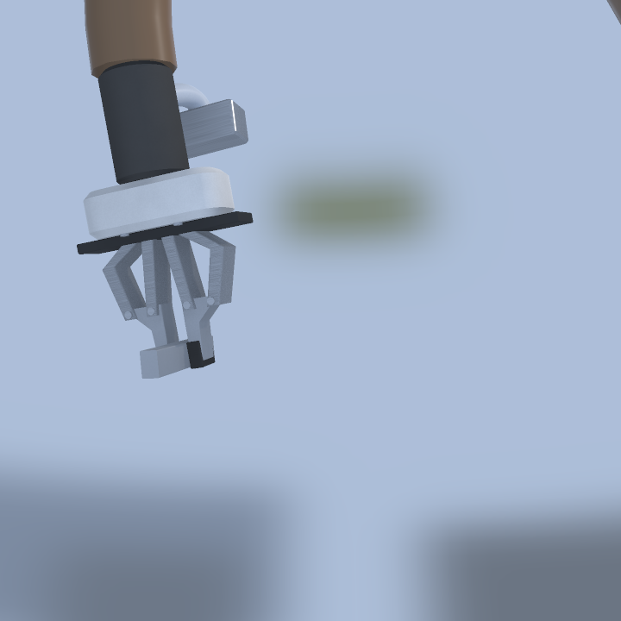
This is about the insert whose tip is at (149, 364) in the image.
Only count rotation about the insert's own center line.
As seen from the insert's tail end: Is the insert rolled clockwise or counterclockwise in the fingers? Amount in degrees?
5 degrees counterclockwise
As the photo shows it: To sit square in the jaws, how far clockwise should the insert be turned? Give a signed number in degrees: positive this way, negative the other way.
-5
